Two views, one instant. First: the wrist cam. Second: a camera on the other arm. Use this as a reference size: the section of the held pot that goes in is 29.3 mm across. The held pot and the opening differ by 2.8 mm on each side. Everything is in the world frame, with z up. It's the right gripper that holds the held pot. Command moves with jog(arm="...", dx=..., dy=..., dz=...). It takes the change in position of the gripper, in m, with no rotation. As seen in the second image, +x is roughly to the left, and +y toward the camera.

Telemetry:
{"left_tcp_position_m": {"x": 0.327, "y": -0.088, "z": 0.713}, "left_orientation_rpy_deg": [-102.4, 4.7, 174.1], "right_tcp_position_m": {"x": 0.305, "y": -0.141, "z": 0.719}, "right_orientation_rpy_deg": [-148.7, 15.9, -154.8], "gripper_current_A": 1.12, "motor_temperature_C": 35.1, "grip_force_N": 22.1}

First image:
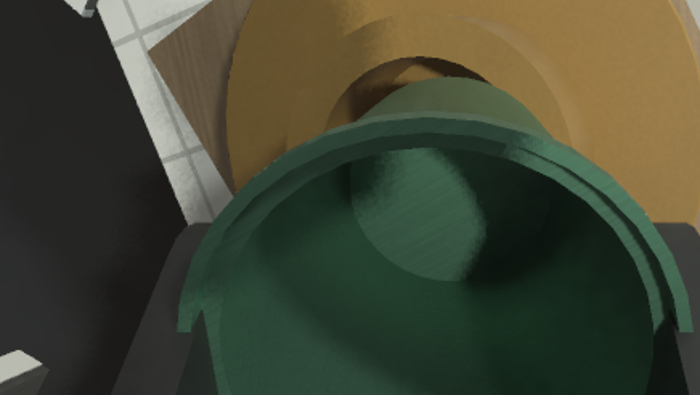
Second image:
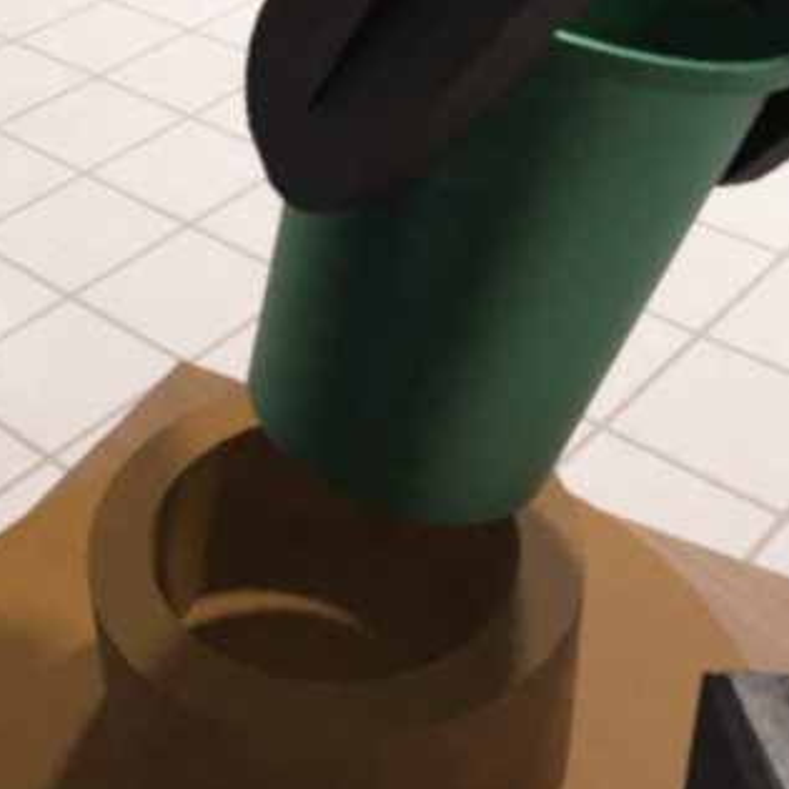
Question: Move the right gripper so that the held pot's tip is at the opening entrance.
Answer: jog(arm="right", dx=0.007, dy=0.004, dz=-0.011)
